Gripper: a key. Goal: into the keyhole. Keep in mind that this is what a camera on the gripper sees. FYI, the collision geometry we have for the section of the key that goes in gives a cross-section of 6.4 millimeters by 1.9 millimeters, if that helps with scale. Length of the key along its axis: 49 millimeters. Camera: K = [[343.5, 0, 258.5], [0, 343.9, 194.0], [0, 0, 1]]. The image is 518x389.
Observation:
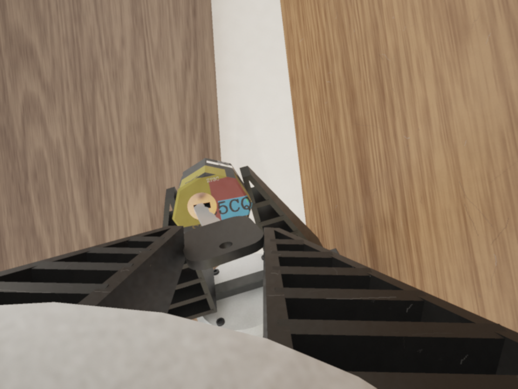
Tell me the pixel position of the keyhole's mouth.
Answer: (202, 206)

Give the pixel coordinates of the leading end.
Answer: (200, 205)

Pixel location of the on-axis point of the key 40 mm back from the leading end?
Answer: (223, 243)

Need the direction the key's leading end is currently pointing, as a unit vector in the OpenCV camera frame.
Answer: [-0.33, -0.26, 0.91]

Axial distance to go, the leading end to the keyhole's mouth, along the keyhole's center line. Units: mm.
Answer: 6.2 mm

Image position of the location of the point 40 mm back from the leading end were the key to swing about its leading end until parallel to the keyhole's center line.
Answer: (198, 246)

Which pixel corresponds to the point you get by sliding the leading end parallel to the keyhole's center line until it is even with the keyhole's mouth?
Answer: (200, 201)

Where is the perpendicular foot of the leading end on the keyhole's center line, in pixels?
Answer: (202, 211)

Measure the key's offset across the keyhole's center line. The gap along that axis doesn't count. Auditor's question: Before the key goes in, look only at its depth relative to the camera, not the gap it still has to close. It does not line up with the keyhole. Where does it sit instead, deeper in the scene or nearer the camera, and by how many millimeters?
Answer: Nearer the camera, 2.4 mm

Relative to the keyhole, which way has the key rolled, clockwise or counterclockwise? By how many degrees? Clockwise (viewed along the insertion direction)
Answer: counterclockwise, 3°

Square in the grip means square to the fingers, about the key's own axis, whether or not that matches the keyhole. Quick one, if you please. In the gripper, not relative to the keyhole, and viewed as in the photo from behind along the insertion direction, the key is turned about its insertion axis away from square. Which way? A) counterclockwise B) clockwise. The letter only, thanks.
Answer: A

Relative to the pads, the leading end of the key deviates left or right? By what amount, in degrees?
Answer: left, 20°

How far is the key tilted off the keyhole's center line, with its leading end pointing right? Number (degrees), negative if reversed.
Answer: -11

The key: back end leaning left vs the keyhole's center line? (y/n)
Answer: no
